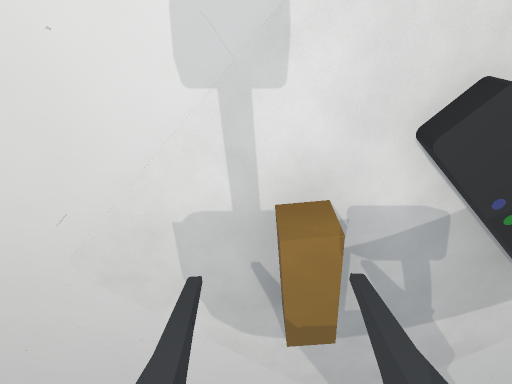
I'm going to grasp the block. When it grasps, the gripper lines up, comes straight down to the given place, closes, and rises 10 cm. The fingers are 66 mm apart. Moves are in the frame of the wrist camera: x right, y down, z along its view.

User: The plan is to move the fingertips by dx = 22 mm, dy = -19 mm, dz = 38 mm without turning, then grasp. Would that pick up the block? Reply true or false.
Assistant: true

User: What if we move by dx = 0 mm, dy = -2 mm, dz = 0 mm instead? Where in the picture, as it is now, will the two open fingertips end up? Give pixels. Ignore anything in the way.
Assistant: [202, 274] and [349, 271]

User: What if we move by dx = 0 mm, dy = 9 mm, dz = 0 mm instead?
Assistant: [202, 298] and [349, 296]
